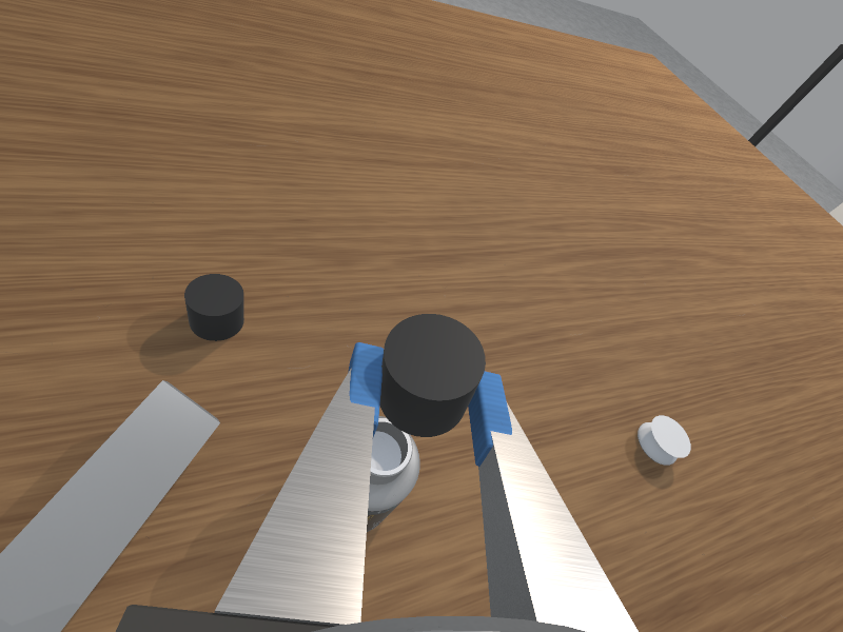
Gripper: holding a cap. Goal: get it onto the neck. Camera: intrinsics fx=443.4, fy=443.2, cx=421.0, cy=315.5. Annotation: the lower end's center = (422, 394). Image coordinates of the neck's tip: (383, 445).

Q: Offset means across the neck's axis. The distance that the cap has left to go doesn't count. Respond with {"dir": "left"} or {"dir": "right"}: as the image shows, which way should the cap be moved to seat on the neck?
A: {"dir": "left"}
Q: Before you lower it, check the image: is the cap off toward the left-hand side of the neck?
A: No
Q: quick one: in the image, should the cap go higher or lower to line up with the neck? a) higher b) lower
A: b
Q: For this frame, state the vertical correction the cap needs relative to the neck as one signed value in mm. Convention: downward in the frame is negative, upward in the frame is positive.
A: -1 mm
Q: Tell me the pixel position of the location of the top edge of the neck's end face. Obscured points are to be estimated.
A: (385, 418)
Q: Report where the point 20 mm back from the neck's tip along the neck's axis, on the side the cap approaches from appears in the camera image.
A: (396, 426)
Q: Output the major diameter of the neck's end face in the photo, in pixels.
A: 59
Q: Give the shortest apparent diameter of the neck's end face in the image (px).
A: 55
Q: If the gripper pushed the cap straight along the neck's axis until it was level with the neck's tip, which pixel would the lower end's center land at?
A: (390, 444)
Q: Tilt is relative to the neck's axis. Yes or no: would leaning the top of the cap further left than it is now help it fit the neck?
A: no
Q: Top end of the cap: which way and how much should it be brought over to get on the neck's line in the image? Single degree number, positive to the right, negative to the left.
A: 9°
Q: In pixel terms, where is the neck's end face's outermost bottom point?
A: (382, 475)
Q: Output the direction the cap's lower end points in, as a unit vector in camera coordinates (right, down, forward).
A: [-0.14, 0.61, 0.78]
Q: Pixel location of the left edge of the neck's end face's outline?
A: (354, 442)
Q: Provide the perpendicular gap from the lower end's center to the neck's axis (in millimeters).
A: 3
